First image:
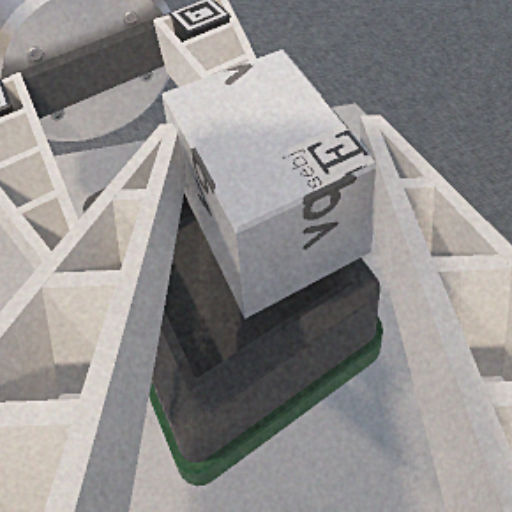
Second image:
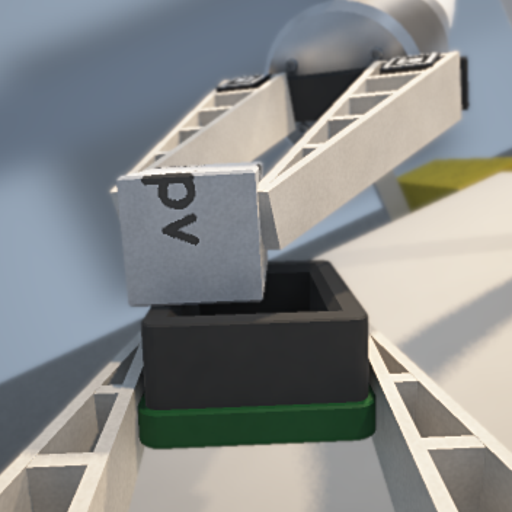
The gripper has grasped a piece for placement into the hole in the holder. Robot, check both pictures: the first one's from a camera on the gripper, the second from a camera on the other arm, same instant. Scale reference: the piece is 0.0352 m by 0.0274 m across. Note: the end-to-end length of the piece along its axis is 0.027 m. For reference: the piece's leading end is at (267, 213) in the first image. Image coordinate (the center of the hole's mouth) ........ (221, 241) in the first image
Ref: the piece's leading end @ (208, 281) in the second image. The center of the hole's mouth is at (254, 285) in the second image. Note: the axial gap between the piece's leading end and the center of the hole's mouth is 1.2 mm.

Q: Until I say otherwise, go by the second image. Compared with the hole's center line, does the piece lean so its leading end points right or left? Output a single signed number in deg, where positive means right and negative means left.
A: +2
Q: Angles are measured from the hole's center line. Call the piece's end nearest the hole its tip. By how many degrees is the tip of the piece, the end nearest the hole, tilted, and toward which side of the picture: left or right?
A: 2° to the right
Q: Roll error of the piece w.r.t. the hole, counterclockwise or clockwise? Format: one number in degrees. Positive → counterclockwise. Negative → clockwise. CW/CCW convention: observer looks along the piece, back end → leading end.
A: -4
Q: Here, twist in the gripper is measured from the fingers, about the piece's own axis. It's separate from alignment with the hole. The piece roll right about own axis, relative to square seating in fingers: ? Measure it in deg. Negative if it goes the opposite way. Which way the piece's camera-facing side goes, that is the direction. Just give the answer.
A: +26
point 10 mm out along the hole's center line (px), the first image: (216, 212)
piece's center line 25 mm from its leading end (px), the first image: (263, 131)
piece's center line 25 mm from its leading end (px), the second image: (200, 175)
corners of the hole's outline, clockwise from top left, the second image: (197, 268), (309, 264), (331, 307), (177, 313)
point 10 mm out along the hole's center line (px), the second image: (253, 243)
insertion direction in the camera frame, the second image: [0.02, 0.99, 0.13]
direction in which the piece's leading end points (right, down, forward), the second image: [0.06, 0.99, 0.15]
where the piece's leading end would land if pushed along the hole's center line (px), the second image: (208, 286)
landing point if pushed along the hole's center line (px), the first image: (267, 217)
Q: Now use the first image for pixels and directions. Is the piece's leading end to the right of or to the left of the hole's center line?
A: right
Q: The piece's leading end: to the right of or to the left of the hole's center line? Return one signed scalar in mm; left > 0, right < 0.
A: -10.2
